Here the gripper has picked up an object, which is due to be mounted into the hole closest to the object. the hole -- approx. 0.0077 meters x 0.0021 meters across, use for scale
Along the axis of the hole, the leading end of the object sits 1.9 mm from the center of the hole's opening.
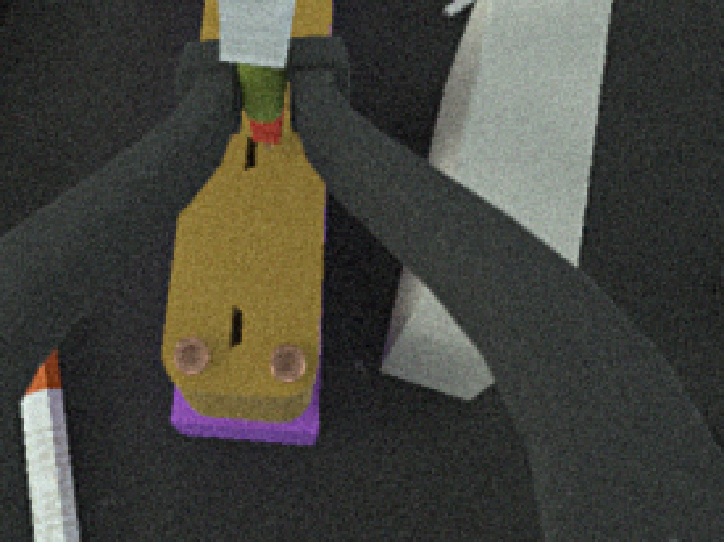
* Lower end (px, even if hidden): [270, 140]
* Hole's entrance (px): [251, 153]
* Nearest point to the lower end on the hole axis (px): [251, 149]
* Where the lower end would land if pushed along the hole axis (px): [270, 144]
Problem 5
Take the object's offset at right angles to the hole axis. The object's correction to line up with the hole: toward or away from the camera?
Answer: Toward
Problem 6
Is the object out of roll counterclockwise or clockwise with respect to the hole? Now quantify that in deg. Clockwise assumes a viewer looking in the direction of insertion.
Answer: Clockwise, 5 deg
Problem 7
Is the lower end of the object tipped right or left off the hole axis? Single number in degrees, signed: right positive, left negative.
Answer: 1
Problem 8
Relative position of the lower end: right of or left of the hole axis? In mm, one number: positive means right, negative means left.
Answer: 3.9
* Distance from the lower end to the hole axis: 4.2 mm
